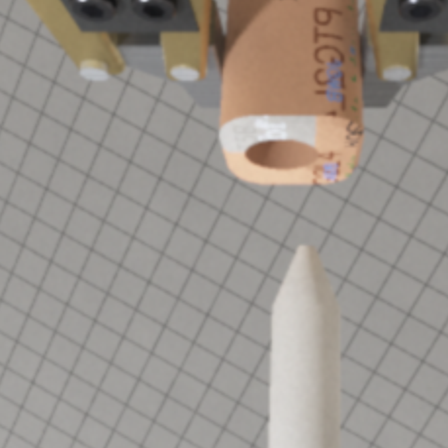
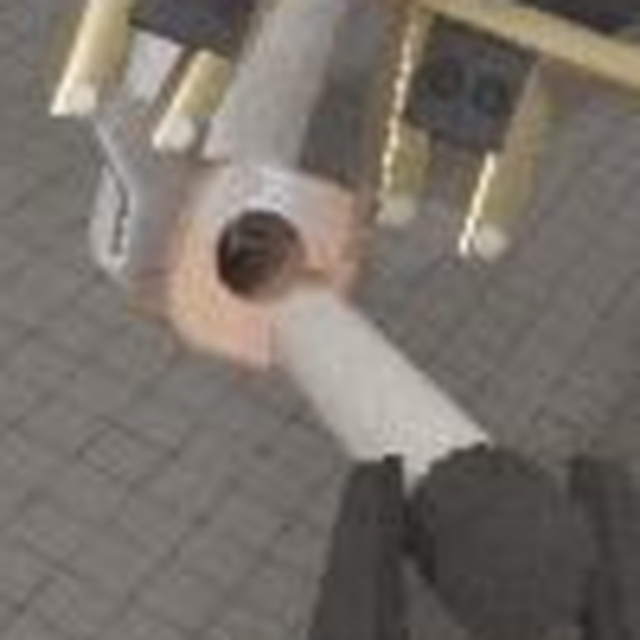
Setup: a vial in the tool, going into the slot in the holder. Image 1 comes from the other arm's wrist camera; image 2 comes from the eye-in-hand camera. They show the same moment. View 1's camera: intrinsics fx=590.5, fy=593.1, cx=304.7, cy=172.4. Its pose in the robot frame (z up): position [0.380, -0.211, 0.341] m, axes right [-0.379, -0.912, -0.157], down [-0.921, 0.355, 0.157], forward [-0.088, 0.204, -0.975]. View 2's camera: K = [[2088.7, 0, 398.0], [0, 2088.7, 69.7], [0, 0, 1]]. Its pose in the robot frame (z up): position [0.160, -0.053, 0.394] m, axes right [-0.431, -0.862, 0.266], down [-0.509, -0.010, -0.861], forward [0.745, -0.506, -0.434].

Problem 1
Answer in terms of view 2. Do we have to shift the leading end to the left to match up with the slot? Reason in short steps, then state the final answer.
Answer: Leading end at (299, 317), slot at (260, 256)
Gap along the axis ≈ 15.1 mm
Pushed straight in, it lands at (275, 309)
Its miss has a component of 15.3 px to the right
Scale that way ≈ 6.89 px/mm
Offset = 15.3 / 6.89 = 2.2 mm
Final answer: yes
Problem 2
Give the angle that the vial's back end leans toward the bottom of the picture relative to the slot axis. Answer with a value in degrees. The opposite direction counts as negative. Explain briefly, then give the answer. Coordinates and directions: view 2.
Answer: Leading end at (299, 317)
50 mm back along its center line: (377, 405)
If it were straight, that would be at (401, 354)
The difference has a component of 50.6 px toward the bottom of the picture
At about 8.96 px/mm, that's 50.6 / 8.96 = 5.6 mm
Its back end leans asin(5.6 / 50) = 6° that way, so its leading end points toward the top of the picture
Final answer: +6
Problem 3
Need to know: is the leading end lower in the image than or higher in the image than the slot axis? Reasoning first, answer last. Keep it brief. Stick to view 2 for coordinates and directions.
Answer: Leading end at (299, 317), slot at (260, 256)
Gap along the axis ≈ 15.1 mm
Pushed straight in, it lands at (275, 309)
Its miss has a component of 52.7 px toward the bottom of the picture
Scale that way ≈ 7.06 px/mm
Offset = 52.7 / 7.06 = 7.5 mm
Final answer: lower
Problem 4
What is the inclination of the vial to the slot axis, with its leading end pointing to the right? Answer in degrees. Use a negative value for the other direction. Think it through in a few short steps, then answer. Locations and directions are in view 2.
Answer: Leading end at (299, 317)
50 mm back along its center line: (377, 405)
If it were straight, that would be at (401, 354)
The difference has a component of 23.0 px to the left
At about 8.59 px/mm, that's 23.0 / 8.59 = 2.7 mm
Its back end leans asin(2.7 / 50) = 3° that way, so its leading end points to the right
Final answer: +3
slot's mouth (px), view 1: (281, 155)
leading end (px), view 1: (306, 246)
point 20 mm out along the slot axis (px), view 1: (279, 264)
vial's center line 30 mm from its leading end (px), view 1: (304, 426)
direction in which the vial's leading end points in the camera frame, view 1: [0.01, -0.96, 0.26]
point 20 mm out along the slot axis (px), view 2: (291, 264)
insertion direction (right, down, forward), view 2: [-0.27, 0.03, 0.96]
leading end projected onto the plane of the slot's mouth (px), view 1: (306, 168)
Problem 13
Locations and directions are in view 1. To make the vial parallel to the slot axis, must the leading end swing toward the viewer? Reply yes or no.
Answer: no
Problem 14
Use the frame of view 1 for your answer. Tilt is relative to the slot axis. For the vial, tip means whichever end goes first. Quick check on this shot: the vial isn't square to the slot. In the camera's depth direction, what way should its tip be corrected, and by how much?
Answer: Away from the camera, 7°
